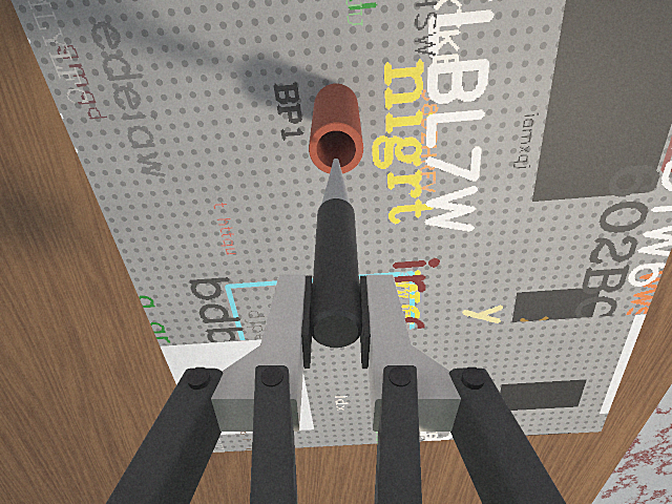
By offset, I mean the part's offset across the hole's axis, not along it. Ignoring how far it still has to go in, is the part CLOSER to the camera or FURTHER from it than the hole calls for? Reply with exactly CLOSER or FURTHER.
CLOSER
